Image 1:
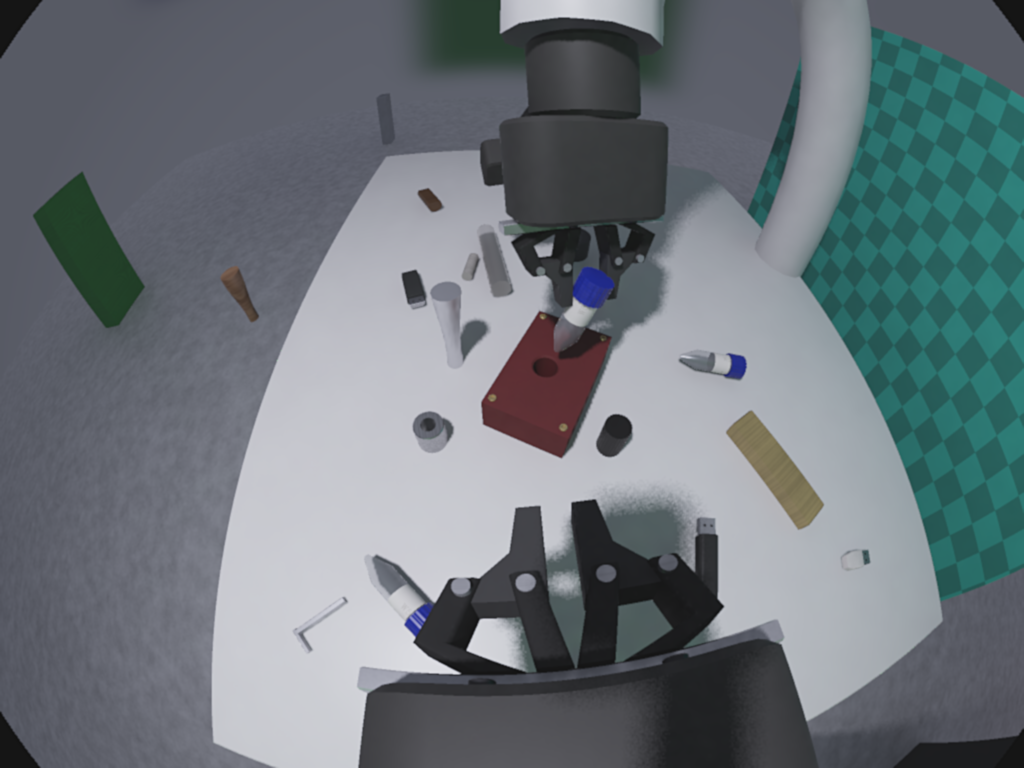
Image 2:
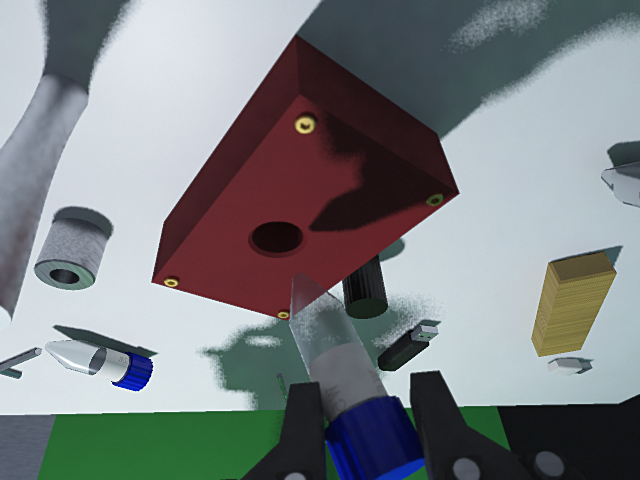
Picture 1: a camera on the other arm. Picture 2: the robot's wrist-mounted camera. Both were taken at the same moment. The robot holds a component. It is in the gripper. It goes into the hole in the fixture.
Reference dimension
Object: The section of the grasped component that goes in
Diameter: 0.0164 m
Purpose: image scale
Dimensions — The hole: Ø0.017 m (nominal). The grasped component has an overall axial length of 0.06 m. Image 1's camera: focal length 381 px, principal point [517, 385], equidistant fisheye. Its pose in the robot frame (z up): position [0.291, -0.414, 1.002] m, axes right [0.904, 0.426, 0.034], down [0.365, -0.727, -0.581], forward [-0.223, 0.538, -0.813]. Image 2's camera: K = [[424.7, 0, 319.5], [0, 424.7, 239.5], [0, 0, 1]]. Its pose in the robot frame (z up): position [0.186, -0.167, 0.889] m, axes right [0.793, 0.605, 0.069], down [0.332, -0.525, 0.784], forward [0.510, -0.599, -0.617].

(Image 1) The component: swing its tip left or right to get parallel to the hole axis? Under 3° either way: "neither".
right
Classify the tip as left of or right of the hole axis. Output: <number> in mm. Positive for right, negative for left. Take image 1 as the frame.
5.8
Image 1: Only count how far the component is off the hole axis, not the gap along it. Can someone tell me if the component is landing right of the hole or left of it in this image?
It's landing right of it.
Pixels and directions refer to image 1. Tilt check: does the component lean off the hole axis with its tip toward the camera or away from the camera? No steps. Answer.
toward
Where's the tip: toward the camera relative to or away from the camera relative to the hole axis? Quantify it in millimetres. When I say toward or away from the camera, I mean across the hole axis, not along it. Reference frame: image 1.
away, 2.5 mm
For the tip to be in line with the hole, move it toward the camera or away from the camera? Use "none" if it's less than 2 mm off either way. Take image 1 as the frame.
toward
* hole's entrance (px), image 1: [545, 366]
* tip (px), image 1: [557, 350]
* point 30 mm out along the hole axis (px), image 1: [550, 335]
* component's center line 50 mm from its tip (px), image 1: [590, 290]
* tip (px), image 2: [298, 276]
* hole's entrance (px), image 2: [277, 240]
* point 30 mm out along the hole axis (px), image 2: [278, 323]
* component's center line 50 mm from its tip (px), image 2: [370, 436]
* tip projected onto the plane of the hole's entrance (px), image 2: [297, 239]
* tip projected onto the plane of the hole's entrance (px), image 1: [554, 364]
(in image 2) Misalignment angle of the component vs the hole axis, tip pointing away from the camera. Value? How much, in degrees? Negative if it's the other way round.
3
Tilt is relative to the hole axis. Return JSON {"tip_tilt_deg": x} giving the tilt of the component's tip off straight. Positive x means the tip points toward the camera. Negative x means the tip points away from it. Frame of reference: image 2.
{"tip_tilt_deg": -3}
